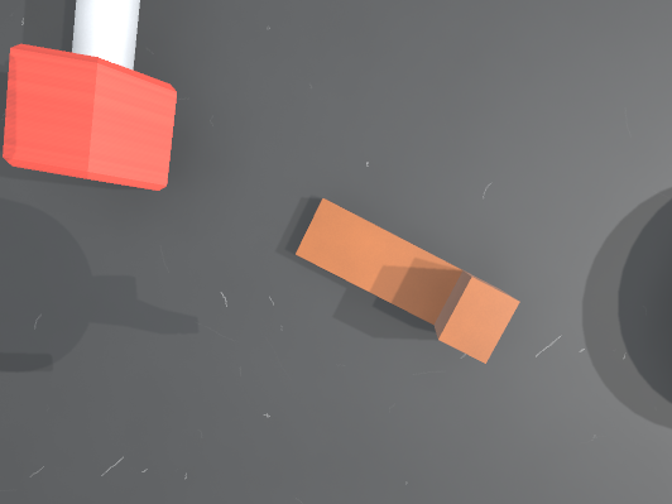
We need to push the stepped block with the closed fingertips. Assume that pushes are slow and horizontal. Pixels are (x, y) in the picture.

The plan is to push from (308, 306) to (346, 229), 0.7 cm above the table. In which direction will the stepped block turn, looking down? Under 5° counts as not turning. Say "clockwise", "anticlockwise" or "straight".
clockwise
